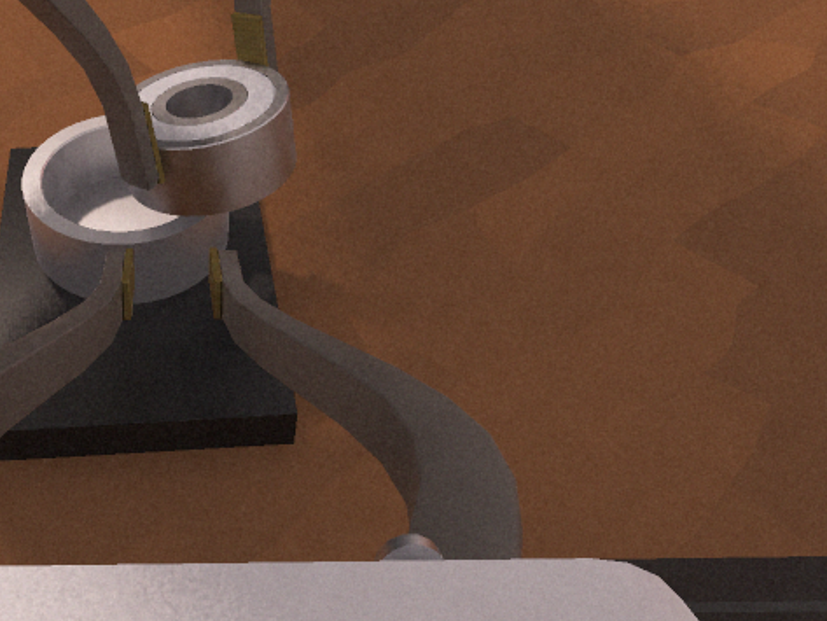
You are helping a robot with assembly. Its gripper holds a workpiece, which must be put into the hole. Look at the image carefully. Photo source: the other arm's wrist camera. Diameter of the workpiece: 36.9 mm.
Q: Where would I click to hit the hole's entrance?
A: [125, 173]
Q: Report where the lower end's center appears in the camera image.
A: [211, 166]
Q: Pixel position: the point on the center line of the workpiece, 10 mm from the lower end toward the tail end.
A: [203, 125]
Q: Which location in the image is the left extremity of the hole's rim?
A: [41, 177]
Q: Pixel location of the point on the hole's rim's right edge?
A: [209, 169]
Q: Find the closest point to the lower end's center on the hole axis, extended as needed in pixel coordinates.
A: [124, 156]
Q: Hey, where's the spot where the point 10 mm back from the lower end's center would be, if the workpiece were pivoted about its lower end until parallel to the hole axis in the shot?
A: [211, 128]
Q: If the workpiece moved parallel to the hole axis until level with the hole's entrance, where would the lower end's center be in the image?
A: [211, 182]
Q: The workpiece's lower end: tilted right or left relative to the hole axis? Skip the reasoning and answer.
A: Right
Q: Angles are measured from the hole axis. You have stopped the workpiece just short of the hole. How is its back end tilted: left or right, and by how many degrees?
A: Left, 8°
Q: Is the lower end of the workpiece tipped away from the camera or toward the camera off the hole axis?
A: Toward
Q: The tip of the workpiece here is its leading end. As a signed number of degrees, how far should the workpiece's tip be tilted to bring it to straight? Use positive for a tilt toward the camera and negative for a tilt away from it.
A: -7°
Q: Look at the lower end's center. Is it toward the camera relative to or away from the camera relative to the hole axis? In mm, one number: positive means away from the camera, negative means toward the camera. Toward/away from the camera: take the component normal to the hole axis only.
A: -4.8
